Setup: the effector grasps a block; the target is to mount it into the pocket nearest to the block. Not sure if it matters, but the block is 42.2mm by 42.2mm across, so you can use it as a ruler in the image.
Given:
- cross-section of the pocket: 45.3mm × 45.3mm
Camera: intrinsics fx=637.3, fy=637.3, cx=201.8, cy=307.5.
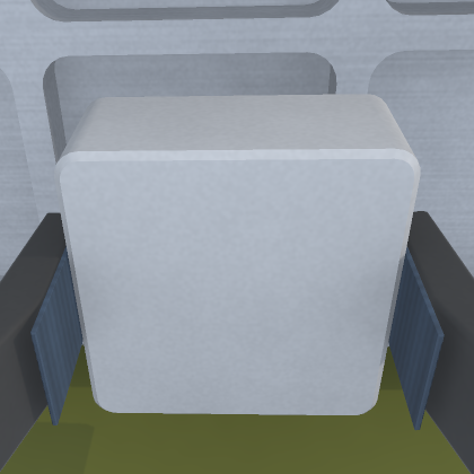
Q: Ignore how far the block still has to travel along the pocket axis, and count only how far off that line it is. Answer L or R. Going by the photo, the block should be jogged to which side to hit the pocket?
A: L

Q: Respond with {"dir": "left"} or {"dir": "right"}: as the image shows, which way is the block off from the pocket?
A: {"dir": "right"}
